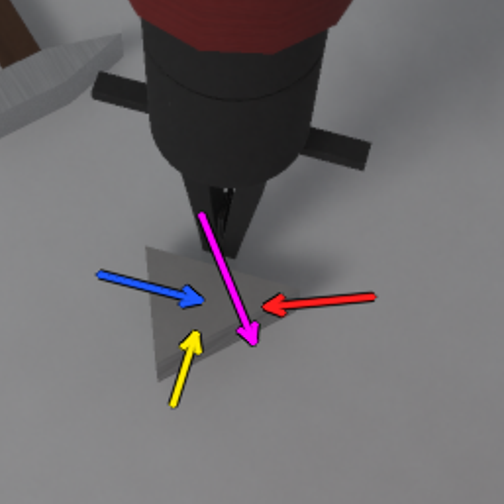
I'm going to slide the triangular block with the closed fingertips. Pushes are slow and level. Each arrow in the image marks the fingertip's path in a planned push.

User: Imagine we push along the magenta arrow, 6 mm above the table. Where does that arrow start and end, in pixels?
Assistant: From (201, 215) to (253, 341)

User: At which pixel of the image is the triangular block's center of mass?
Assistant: (200, 309)

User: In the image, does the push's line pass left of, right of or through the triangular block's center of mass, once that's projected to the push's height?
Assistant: Right of it

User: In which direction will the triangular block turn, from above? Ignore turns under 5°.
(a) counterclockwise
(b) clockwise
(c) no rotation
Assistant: b
